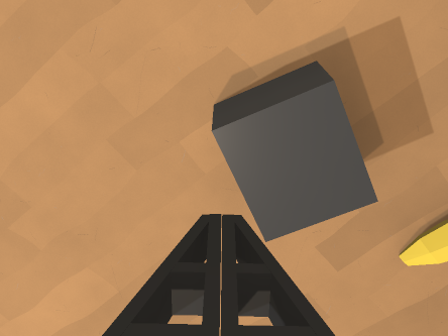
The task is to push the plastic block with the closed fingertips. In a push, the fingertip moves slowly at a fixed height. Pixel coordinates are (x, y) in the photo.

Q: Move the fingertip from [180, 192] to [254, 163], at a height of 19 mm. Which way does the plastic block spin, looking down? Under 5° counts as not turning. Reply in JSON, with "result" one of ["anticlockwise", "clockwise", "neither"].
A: {"result": "neither"}
